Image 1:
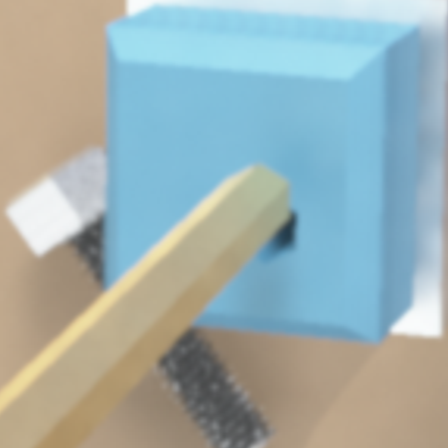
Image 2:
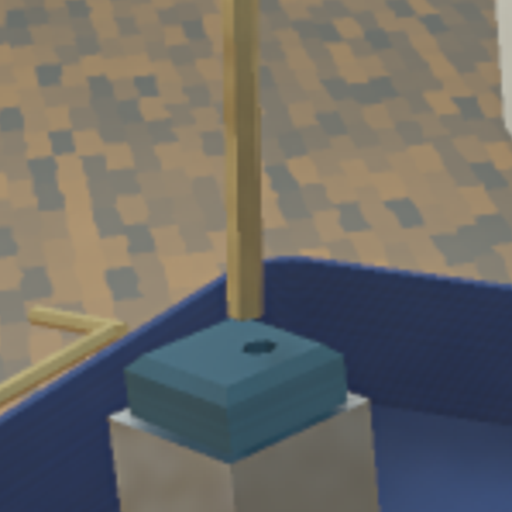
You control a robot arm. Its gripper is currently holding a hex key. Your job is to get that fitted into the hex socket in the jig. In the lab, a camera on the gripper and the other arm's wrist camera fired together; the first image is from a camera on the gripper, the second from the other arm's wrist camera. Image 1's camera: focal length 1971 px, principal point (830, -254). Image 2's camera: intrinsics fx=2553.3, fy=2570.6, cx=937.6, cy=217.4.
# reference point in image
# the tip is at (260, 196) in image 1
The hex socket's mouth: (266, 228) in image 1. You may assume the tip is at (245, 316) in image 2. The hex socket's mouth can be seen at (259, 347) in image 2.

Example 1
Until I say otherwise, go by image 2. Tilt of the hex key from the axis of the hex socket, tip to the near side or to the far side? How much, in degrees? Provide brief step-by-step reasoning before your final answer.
If it were straight, the hex key would be seen about 68° from end-on
It's seen about 72° from end-on
Its tail end leans 72 - 68 = 4° to the far side, so its tip points to the near side
Answer: near side, 4°

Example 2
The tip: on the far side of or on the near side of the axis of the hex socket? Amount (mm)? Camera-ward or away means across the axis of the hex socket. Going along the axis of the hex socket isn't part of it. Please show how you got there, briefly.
Image 2: tip at (245, 316), hex socket at (259, 347)
Image 1: tip at (260, 196), hex socket at (266, 228)
Let g be the gap along the axis, d the offset away from image 2's camera, and s the offset to the right in image 2
s ≈ -1.2 mm
In image 2 it looks 4.2 mm out along the axis: 0.92 g + 0.39 d = 4.2
In image 1 it looks -0.9 mm out along the axis: 0.51 g - 0.85 d - 0.16 s = -0.9
Solving: g = 3.2 mm, d = 3.2 mm
Answer: far side, 3.2 mm

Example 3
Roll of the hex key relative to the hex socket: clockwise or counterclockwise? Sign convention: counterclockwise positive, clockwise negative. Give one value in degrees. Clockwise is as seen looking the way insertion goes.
0

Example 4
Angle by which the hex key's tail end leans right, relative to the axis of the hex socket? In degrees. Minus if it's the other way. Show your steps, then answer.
Tip at (245, 316)
30 mm back along its center line: (241, 92)
If it were straight, that would be at (221, 97)
The difference has a component of 20.9 px right
At about 8.13 px/mm, that's 20.9 / 8.13 = 2.6 mm
Its tail end leans asin(2.6 / 30) = 5° that way, so its tip points left
Answer: 5

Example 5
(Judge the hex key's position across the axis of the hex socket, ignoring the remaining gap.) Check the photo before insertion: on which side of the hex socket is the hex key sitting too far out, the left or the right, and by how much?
The left, 1.2 mm

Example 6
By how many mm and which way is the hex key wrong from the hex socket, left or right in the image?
1.2 mm left
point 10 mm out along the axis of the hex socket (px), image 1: (196, 283)
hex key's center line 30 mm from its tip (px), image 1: (62, 396)
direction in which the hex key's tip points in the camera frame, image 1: [0.03, -0.10, 0.99]
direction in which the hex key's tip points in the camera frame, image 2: [-0.06, 0.96, 0.27]
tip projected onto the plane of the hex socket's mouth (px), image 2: (248, 338)
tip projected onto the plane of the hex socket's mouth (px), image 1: (280, 180)

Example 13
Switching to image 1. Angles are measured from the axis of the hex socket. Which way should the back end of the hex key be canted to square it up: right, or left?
It should be canted left.

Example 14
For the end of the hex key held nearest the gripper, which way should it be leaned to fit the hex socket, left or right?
left
